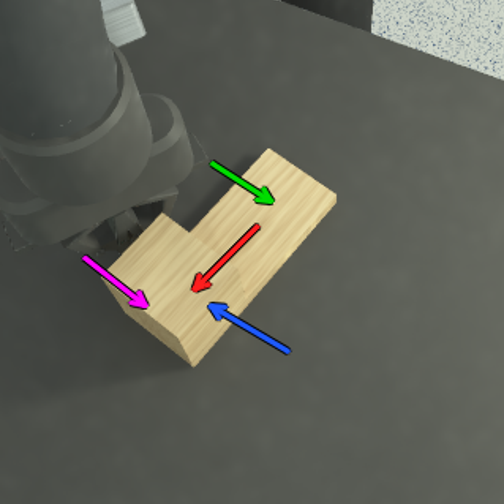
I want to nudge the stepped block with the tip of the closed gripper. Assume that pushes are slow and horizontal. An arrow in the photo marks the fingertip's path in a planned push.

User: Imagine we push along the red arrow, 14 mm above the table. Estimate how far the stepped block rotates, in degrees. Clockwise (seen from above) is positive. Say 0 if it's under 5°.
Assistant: 0
